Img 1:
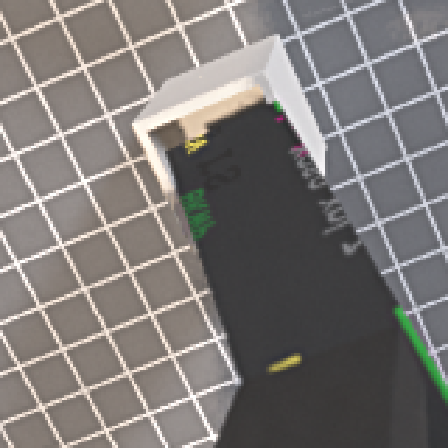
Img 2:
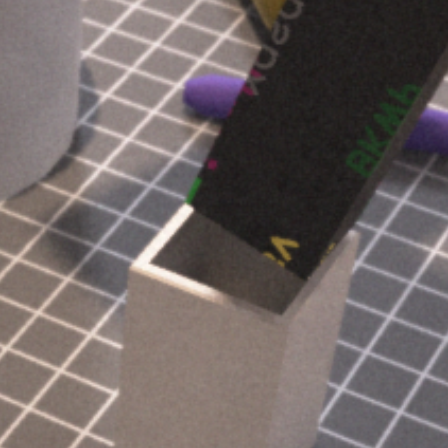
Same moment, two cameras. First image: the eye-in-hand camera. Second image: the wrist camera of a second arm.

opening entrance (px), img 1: [228, 164]
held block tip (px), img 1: [245, 175]
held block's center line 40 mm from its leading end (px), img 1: [306, 309]
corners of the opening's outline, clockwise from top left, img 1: [146, 131], [259, 84], [308, 196], [198, 240]
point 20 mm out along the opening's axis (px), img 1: [215, 198]
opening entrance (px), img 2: [246, 248]
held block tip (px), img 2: [272, 213]
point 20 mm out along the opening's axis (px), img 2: [267, 115]
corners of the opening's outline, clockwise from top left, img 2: [214, 186], [343, 233], [281, 315], [147, 263]
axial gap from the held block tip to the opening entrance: 4.7 mm
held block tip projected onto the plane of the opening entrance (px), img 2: [267, 242]
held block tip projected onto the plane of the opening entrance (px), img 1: [247, 168]
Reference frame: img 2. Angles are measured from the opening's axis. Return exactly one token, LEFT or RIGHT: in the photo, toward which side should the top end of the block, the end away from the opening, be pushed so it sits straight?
LEFT
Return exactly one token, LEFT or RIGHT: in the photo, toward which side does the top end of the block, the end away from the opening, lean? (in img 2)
RIGHT
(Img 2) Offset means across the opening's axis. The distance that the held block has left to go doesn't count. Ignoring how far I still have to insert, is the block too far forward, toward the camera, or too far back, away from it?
It's too far back.
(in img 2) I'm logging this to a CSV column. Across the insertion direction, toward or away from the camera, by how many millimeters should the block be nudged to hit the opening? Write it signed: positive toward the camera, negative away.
1.7
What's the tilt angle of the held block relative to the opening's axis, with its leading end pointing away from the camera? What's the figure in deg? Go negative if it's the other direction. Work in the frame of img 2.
-4
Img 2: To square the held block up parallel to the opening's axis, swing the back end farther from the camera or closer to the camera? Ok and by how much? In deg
closer, 4°
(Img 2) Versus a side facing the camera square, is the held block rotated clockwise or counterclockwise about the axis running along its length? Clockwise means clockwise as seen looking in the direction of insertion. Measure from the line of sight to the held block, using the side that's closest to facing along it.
clockwise
